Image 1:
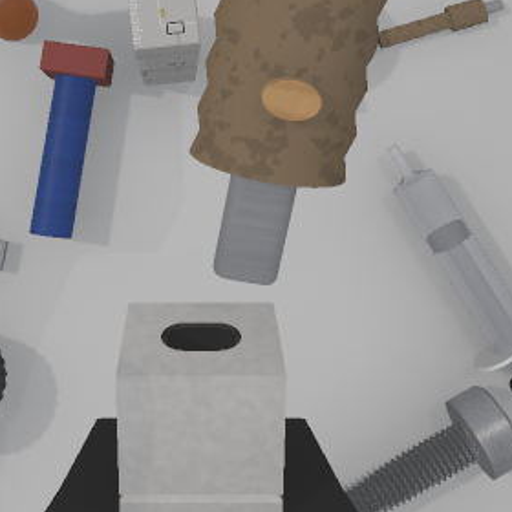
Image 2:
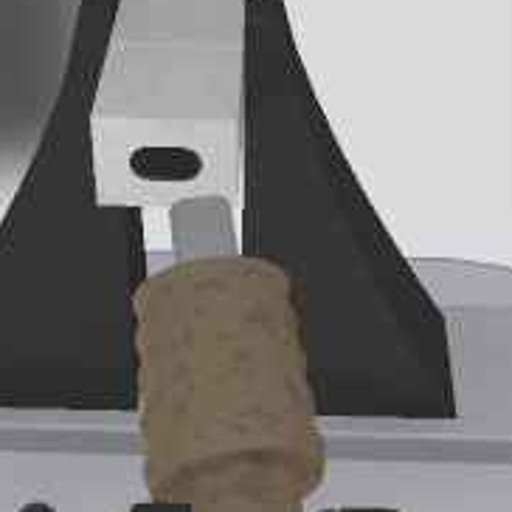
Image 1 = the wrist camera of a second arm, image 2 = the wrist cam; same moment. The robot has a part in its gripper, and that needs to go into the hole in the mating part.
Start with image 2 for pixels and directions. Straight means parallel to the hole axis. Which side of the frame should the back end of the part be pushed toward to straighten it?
Left
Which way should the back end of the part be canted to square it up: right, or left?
It should be canted left.
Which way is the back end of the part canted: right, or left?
It's canted right.
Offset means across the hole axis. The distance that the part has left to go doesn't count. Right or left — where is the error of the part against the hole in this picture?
Right
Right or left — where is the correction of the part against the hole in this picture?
Left
